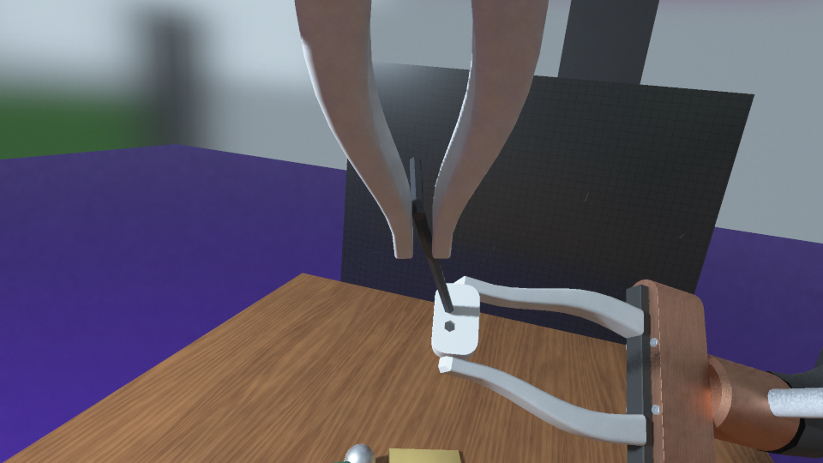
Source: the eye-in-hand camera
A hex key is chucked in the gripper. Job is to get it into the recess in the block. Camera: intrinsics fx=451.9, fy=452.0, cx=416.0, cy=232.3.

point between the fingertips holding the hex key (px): (422, 244)
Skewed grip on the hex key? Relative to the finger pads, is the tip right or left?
right
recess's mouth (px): (449, 326)
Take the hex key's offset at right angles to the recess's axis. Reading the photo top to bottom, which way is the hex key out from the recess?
Toward the top
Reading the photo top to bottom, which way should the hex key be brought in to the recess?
Toward the bottom
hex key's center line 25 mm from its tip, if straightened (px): (451, 294)
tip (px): (449, 309)
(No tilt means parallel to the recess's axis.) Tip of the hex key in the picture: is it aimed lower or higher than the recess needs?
lower
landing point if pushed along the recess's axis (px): (449, 309)
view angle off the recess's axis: 12°
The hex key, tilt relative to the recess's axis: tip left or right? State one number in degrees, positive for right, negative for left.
10
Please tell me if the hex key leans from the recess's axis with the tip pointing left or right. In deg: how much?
right, 10°
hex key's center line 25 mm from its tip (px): (440, 281)
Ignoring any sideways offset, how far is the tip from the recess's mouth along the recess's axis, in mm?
Can't tell exactly when looking along the axis: roughly 0 to 13 mm. A look from the side would settle it.
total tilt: 17°
